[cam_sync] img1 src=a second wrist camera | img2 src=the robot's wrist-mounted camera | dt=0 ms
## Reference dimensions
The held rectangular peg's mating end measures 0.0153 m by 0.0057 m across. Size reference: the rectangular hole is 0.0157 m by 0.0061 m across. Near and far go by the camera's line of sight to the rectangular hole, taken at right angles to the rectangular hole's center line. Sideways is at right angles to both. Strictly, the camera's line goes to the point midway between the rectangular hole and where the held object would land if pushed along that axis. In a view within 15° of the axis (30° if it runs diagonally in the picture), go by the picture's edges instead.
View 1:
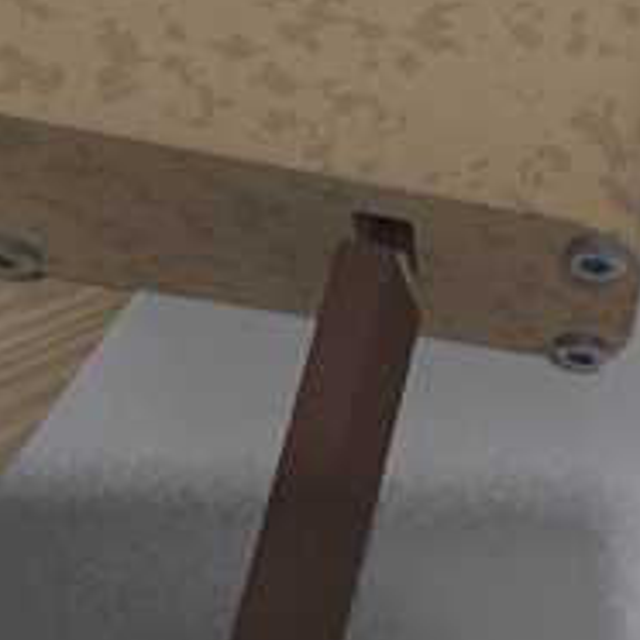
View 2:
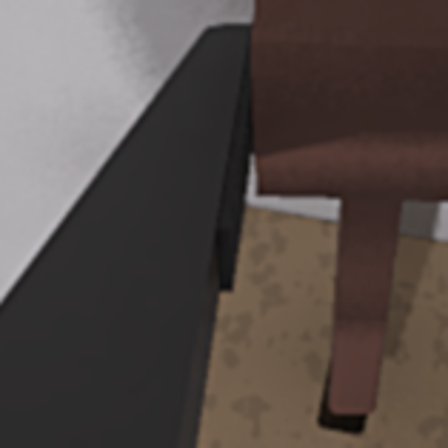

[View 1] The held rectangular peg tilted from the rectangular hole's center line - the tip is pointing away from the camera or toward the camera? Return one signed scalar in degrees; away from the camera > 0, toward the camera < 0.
1
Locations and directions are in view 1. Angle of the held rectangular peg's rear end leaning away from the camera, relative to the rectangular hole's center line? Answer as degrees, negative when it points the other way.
-1
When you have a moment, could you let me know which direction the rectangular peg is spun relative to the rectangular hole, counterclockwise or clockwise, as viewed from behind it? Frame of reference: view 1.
Counterclockwise
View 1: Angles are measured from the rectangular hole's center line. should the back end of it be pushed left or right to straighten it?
right
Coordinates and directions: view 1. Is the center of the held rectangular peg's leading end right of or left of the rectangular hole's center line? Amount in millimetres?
Right, 0.2 mm
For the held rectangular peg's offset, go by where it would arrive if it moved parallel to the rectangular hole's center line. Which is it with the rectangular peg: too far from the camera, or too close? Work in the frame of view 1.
Too far from the camera, 1.1 mm.
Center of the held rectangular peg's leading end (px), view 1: (382, 279)
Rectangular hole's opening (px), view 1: (386, 253)
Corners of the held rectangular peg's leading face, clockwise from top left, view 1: (337, 236), (393, 243), (423, 318), (372, 312)
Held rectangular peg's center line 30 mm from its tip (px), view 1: (316, 534)
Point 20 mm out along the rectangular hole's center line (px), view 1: (352, 420)
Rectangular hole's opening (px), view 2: (352, 368)
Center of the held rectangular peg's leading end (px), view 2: (354, 350)
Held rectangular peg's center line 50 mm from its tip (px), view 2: (372, 152)
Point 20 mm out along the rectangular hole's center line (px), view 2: (352, 296)
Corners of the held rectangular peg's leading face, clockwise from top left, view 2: (333, 290), (377, 291), (375, 415), (329, 413)
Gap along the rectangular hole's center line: 2.6 mm
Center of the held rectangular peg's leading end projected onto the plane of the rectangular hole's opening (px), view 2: (354, 359)
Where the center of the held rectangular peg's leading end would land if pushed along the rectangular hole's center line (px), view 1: (386, 258)
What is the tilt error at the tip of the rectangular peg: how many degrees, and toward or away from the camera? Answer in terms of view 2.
2° away from the camera
